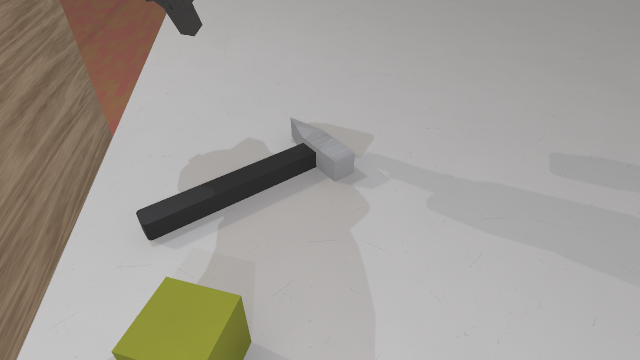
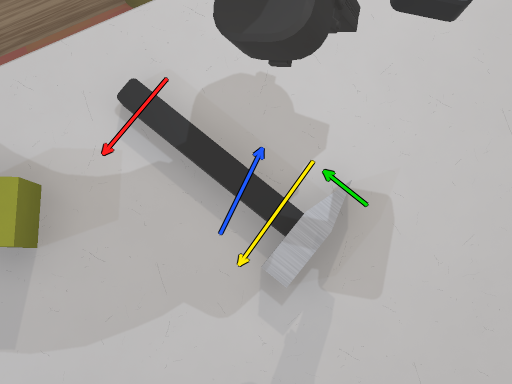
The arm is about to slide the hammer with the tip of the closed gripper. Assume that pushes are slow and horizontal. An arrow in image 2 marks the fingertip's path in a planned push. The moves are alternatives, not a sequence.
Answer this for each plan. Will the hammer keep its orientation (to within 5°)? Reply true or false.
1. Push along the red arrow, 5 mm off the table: false
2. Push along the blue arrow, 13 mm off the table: false
